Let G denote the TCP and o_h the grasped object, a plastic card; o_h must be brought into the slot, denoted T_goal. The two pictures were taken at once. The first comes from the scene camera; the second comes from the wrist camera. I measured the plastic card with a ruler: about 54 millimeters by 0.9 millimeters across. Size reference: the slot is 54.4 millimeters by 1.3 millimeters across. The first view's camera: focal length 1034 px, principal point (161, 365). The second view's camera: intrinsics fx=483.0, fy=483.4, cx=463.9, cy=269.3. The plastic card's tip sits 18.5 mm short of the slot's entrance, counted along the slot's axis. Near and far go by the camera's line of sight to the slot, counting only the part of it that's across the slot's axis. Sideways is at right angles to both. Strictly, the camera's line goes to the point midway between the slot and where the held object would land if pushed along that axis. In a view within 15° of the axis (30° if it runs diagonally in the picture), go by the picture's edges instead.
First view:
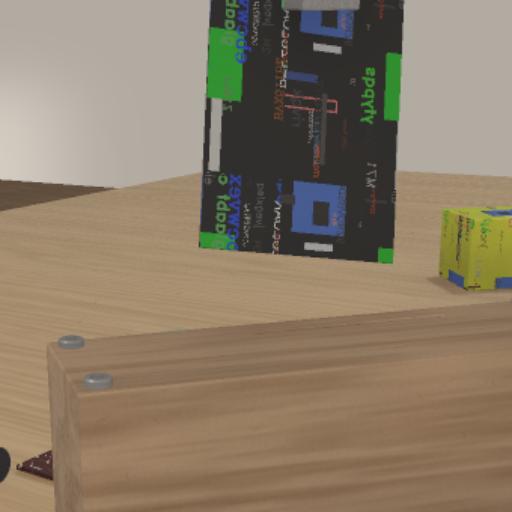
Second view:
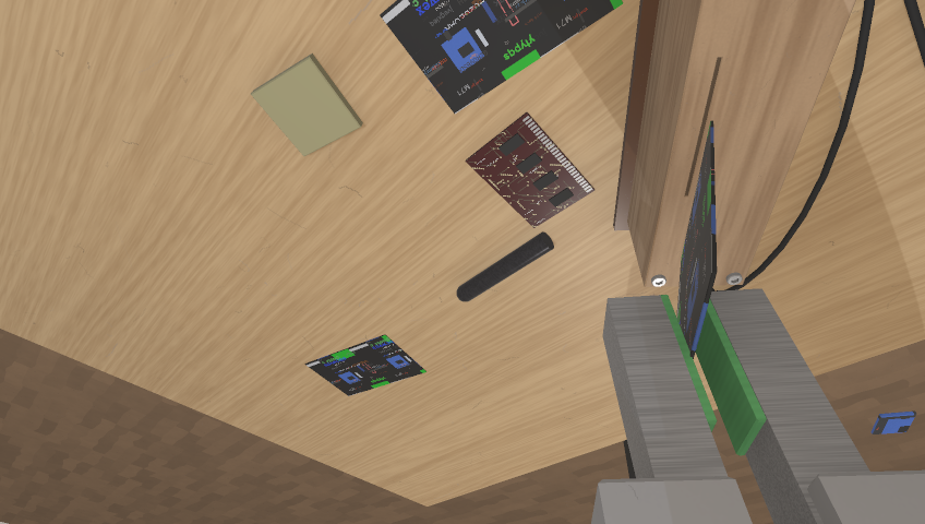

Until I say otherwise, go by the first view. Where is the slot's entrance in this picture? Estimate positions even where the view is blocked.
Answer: (350, 324)
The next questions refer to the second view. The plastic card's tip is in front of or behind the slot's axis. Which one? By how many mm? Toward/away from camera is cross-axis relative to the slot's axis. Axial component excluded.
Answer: Behind, 9.7 mm
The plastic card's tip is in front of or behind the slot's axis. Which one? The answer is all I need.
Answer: Behind
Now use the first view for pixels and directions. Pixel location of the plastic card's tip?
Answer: (298, 256)
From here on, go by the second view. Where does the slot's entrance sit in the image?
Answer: (701, 134)
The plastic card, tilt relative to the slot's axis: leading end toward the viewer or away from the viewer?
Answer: Away
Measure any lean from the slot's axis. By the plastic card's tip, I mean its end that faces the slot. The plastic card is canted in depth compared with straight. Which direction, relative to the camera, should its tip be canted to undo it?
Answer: Toward the camera
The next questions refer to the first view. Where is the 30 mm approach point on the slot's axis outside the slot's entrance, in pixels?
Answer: (354, 211)
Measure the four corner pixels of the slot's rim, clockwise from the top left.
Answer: (256, 332), (438, 315), (440, 316), (258, 333)
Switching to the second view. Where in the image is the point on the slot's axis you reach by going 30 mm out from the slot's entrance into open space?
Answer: (727, 181)
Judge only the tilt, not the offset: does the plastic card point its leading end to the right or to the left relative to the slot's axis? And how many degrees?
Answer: Right, 10 degrees
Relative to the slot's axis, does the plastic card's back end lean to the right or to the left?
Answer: Left
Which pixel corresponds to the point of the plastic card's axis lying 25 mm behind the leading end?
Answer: (694, 231)
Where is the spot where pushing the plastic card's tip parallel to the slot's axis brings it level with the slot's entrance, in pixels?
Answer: (682, 167)
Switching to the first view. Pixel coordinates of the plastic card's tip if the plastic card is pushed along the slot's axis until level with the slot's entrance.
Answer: (297, 324)
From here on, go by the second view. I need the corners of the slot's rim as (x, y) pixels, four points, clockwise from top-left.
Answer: (717, 60), (721, 60), (688, 194), (685, 194)
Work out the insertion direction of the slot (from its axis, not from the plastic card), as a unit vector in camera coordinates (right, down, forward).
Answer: [0.08, -0.70, 0.71]
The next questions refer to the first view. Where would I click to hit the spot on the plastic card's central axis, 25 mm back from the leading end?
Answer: (302, 160)
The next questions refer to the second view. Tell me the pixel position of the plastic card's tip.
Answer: (695, 195)
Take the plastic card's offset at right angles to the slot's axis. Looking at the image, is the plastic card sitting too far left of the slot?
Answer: Yes
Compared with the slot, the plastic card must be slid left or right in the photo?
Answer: Right
